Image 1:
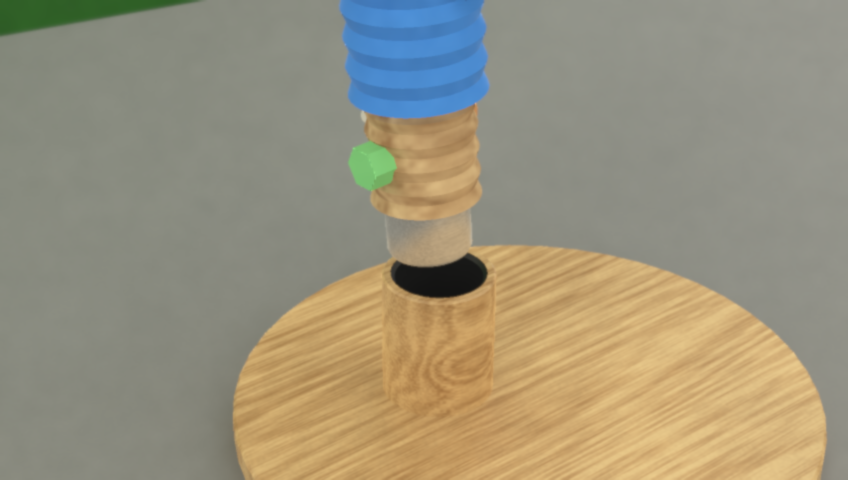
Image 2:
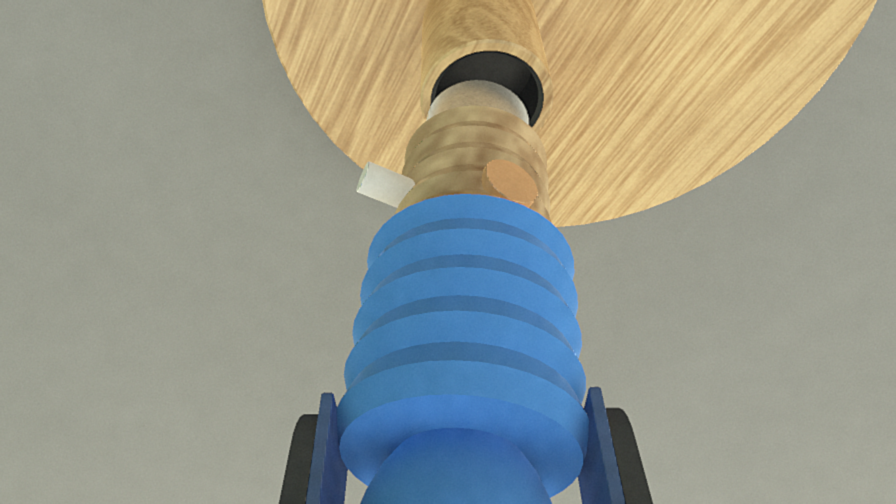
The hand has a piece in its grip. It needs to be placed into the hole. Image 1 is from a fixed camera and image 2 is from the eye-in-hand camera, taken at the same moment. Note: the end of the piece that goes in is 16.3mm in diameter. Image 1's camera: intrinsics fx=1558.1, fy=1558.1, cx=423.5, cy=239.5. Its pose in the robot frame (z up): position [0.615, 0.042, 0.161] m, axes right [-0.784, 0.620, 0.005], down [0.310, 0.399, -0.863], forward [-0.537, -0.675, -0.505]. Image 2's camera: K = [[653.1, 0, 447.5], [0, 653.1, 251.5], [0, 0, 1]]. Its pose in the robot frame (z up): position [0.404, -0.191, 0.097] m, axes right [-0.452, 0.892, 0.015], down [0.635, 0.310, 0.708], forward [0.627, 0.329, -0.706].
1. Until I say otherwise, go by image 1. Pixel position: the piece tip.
(430, 246)

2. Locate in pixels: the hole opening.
(439, 272)

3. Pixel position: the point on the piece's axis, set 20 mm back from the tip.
(423, 152)

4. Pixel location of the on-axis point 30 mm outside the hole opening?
(440, 132)

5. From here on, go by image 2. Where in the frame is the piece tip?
(477, 123)

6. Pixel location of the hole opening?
(486, 102)

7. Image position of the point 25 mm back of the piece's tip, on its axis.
(472, 230)

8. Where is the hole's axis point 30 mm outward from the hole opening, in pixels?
(499, 225)

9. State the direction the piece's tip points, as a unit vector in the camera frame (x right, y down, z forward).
[0.06, -0.71, 0.70]

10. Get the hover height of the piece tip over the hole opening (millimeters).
5.4

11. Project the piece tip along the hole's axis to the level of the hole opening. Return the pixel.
(476, 104)

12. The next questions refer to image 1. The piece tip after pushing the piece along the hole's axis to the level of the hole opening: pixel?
(429, 270)

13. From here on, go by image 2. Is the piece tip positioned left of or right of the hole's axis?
Left

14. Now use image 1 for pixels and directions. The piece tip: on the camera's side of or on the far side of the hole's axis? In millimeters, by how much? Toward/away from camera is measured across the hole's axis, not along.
0.5 mm to the far side
